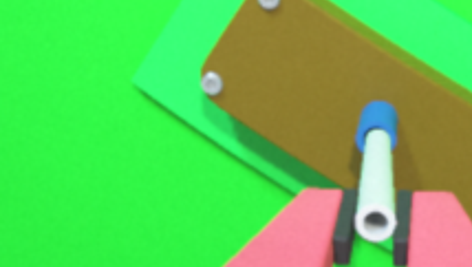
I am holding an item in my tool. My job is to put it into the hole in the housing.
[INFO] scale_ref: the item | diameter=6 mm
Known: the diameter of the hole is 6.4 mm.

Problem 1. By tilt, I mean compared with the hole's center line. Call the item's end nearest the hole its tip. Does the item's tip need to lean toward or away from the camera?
It needs to lean toward the camera.
